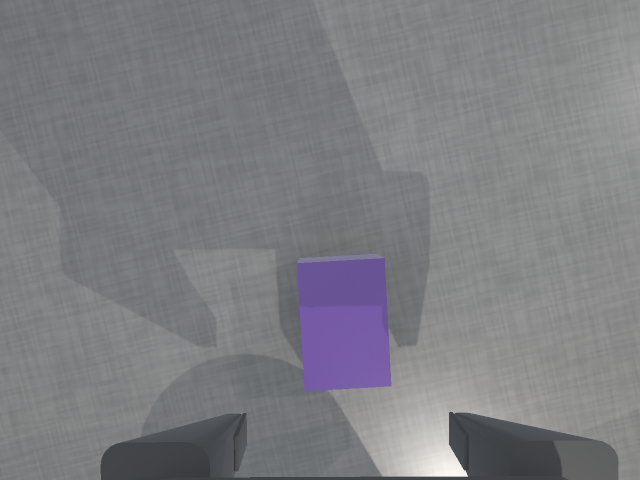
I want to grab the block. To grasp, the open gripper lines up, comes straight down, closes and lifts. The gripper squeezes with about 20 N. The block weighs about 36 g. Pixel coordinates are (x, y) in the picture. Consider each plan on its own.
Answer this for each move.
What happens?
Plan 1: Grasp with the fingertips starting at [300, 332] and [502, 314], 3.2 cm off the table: The fingers miss it, and close on air.
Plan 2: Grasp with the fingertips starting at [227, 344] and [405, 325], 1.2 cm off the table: It's held firmly, and lifts cleanly.
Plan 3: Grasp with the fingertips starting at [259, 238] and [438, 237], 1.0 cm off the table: A finger catches its edge, and pushes it aside.
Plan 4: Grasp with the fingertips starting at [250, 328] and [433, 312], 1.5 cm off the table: It's held firmly, and lifts cleanly.
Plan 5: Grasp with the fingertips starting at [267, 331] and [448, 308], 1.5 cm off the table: It's held firmly, and lifts cleanly.
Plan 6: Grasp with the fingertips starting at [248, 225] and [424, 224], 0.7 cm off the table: The fingers miss it, and close on air.
